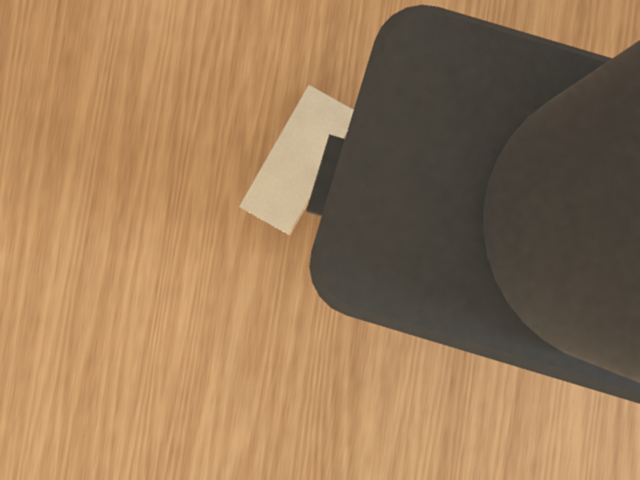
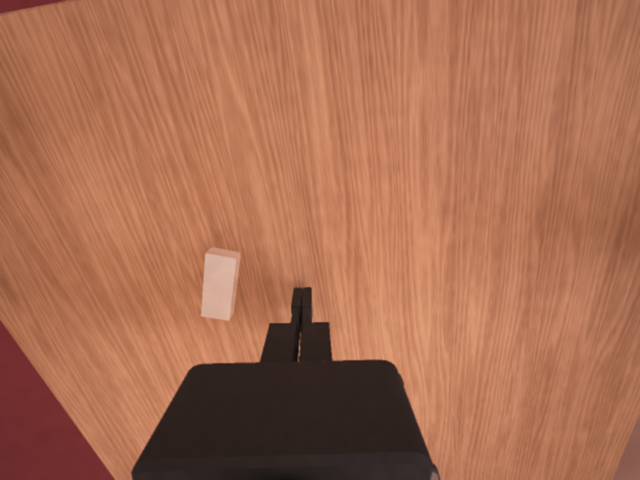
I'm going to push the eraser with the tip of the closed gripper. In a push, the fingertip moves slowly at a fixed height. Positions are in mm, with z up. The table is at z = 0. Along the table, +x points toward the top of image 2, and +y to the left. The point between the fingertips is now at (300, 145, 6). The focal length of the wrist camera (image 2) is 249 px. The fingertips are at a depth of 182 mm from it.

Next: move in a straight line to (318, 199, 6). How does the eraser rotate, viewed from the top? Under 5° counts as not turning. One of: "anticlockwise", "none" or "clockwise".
anticlockwise
